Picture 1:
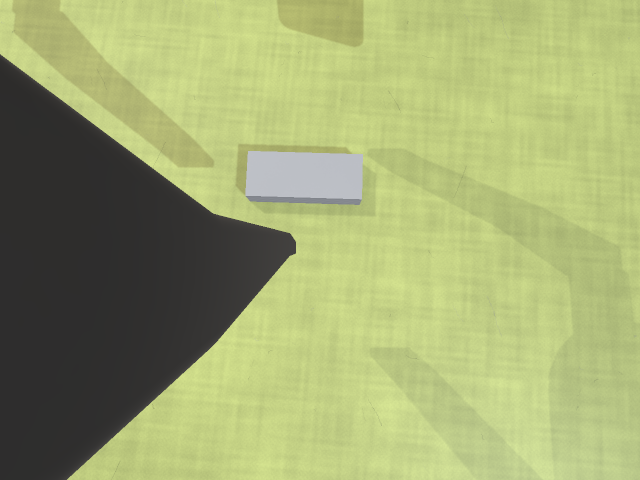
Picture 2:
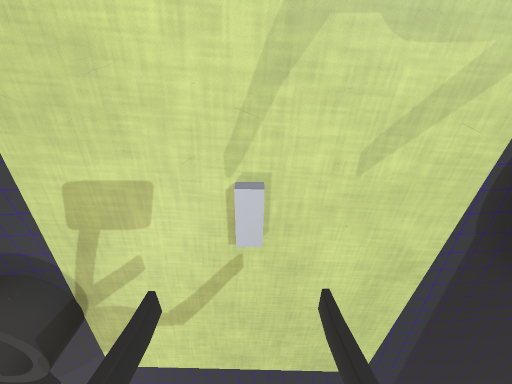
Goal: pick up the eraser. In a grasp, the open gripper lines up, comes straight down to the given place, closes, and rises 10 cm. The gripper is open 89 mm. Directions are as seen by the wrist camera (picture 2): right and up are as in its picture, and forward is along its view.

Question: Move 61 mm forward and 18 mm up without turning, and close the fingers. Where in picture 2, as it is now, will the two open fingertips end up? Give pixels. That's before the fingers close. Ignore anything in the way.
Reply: (191, 243) and (298, 242)

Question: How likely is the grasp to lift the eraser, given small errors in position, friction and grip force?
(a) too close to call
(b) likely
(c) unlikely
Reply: c
